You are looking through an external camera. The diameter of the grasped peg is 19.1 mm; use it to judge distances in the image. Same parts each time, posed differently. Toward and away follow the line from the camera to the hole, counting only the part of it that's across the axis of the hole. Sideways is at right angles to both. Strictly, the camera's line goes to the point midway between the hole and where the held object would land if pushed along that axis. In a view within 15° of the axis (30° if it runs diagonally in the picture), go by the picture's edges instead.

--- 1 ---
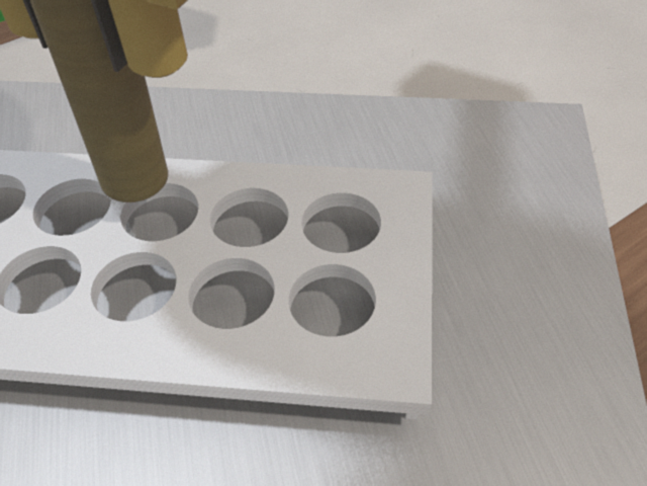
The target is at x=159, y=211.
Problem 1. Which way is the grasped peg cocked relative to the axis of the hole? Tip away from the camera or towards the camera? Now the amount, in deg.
Away, 4°
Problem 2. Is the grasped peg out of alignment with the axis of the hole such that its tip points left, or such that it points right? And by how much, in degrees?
Left, 2°
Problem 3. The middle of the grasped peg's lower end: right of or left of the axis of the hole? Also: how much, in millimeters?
Left, 3.6 mm
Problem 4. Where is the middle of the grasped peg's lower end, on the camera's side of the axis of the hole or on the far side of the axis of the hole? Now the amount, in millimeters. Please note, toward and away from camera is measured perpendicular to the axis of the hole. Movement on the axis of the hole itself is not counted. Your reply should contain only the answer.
Far side, 4.0 mm
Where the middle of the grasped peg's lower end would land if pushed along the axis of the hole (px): x=144, y=205

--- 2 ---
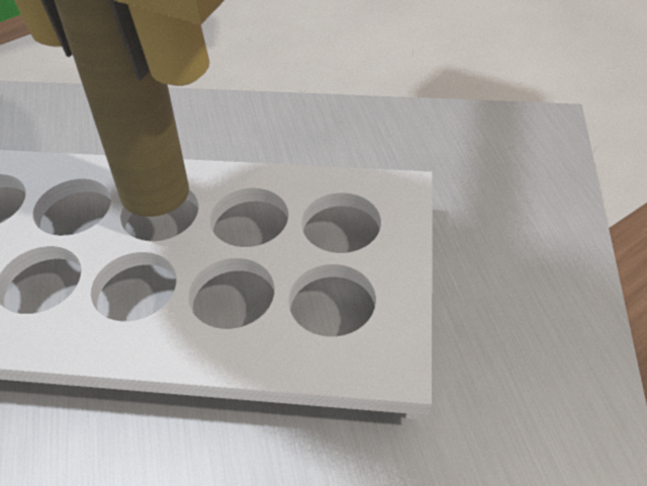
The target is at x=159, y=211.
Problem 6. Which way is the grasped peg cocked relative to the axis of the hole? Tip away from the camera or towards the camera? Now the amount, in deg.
0°
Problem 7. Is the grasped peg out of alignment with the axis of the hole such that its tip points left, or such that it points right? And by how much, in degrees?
Left, 2°
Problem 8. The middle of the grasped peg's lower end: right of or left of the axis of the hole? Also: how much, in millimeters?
Right, 0.4 mm
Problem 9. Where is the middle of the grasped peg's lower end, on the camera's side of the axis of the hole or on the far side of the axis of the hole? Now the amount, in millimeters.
Camera's side, 3.1 mm
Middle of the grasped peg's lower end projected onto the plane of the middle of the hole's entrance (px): x=163, y=218

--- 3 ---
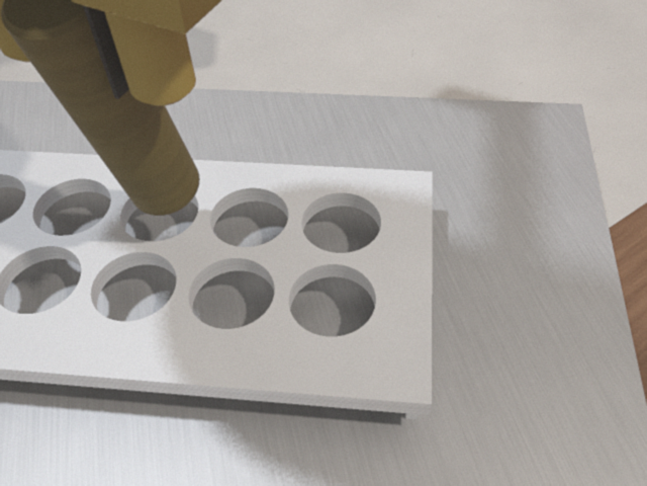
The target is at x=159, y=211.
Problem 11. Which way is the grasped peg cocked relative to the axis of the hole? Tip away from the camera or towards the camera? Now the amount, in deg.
Away, 10°
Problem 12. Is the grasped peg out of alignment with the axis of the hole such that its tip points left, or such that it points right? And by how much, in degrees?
Right, 9°
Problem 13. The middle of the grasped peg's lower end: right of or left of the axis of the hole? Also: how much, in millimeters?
Right, 3.8 mm
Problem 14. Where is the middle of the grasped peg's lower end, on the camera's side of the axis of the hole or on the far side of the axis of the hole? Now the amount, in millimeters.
Camera's side, 8.8 mm
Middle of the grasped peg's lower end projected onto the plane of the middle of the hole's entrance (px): x=179, y=228
